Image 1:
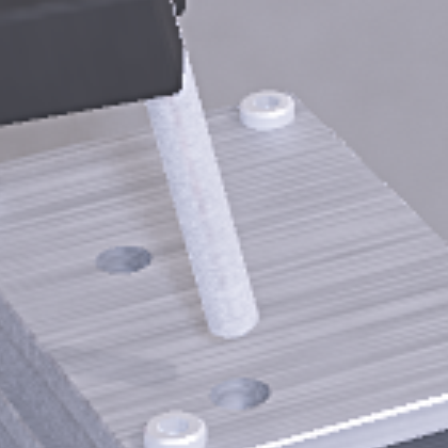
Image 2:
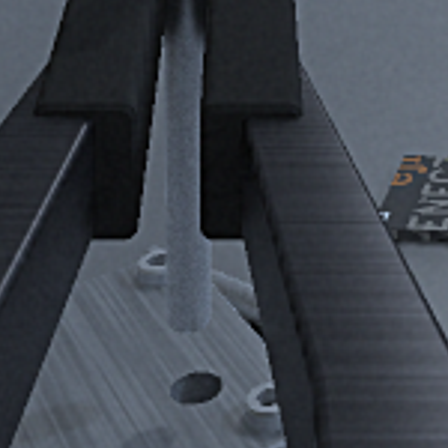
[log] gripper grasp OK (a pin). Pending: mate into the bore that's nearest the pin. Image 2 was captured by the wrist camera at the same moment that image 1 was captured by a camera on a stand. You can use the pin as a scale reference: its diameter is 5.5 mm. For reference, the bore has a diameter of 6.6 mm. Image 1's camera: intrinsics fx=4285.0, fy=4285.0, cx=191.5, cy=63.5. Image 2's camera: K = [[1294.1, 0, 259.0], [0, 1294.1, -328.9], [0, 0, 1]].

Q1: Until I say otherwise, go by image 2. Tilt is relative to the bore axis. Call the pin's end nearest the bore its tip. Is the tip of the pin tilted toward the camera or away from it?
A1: away
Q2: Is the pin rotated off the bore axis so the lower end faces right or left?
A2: Left
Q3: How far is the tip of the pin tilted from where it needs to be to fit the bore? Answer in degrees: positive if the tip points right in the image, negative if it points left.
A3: -6°
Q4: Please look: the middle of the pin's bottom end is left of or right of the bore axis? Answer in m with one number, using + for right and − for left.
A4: 0.0000
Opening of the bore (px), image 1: (240, 393)
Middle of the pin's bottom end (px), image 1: (235, 326)
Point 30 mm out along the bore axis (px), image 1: (222, 146)
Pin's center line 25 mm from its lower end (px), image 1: (182, 138)
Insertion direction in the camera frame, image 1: [0.07, 0.89, 0.44]
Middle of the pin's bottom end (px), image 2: (187, 322)
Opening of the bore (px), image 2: (196, 388)
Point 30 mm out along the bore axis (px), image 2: (166, 151)
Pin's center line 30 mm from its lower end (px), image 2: (187, 100)
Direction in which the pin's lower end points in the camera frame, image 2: [-0.01, 0.98, 0.21]
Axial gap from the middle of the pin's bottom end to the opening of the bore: 0.0083 m
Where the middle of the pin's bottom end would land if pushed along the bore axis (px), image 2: (196, 388)
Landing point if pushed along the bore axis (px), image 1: (240, 393)
